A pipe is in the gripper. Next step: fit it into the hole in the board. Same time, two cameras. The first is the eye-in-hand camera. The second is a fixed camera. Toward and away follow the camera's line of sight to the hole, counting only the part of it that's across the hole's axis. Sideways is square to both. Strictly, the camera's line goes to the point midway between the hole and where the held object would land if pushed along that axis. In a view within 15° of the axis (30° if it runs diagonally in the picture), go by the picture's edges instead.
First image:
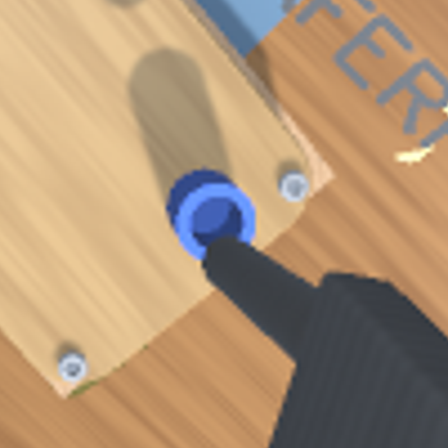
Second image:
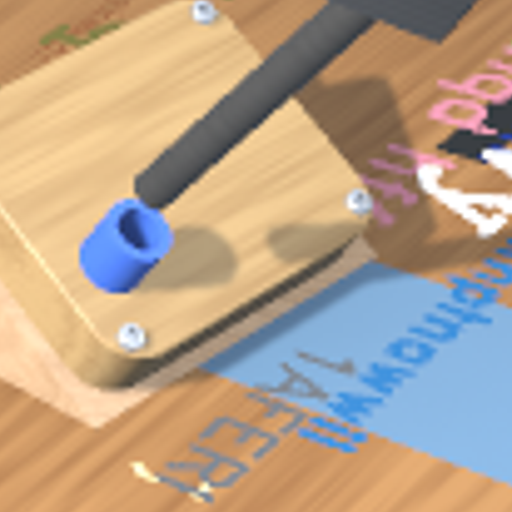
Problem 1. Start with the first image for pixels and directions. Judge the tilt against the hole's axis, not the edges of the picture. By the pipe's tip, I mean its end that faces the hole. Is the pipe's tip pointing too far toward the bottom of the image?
Yes
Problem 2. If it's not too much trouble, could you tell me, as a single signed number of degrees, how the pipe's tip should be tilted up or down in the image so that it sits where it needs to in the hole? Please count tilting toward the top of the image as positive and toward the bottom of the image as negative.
+6°
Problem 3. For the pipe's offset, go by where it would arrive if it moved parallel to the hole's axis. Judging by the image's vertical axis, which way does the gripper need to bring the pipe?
Up
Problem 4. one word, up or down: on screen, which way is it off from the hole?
down
